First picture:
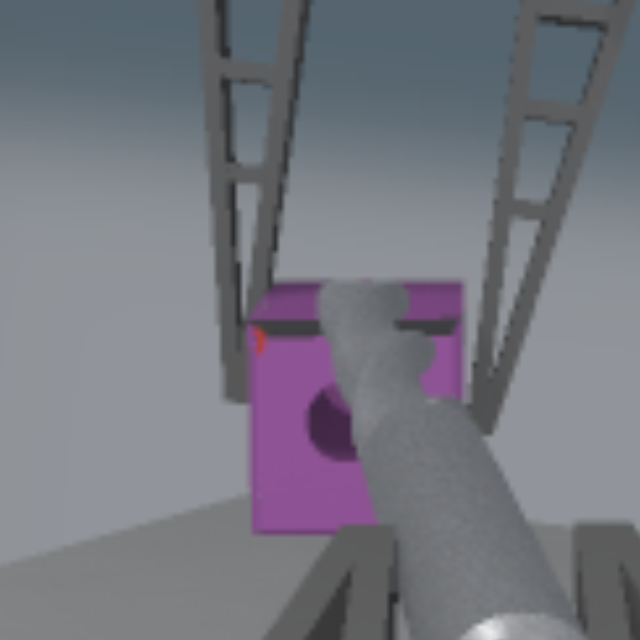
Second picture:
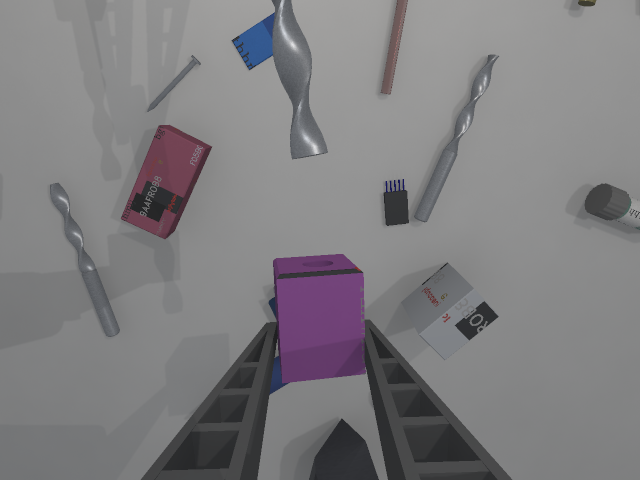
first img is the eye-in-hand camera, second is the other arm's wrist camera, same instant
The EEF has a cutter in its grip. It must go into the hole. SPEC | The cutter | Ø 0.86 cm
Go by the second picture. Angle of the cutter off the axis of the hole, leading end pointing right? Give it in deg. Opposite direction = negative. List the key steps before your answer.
Leading end at (309, 155)
30 mm back along its center line: (286, 21)
If it were straight, that would be at (304, 18)
The difference has a component of 18.2 px left
At about 4.48 px/mm, that's 18.2 / 4.48 = 4.1 mm
Its back end leans asin(4.1 / 30) = 8° that way, so its leading end points right
Answer: 8
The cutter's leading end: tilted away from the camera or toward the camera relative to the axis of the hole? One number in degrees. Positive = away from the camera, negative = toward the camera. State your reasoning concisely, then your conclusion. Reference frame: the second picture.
If it were straight, the cutter would be seen about 92° from end-on
It's seen about 94° from end-on
Its back end leans 94 - 92 = 2° away from the camera, so its leading end points toward the camera
Answer: -2
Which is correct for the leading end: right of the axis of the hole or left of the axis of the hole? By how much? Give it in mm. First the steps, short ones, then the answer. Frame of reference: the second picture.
Leading end at (309, 155), hole at (317, 263)
Gap along the axis ≈ 29.7 mm
Pushed straight in, it lands at (315, 279)
Its miss has a component of 3.4 px left
Scale that way ≈ 3.75 px/mm
Offset = 3.4 / 3.75 = 0.9 mm
Answer: left, 0.9 mm
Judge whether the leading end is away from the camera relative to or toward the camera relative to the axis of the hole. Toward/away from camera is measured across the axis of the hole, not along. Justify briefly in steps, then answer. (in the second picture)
The second picture: leading end at (309, 155), hole at (317, 263)
The first picture: leading end at (361, 302), hole at (347, 422)
Let g be the gap along the axis, d the offset away from the second picture's camera, and s the offset to the right in the second picture
s ≈ -0.9 mm
In the second picture it looks 25.2 mm out along the axis: 0.98 g + 0.22 d = 25.2
In the first picture it looks -11.0 mm out along the axis: 0.22 g + 0.97 d + 0.15 s = -11.0
Solving: g = 29.7 mm, d = -17.9 mm
Answer: toward
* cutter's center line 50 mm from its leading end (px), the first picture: (417, 442)
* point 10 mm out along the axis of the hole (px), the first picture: (342, 442)
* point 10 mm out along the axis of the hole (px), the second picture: (316, 229)
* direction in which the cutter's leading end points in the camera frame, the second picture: [0.17, 0.98, 0.13]
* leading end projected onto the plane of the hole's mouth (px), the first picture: (376, 259)
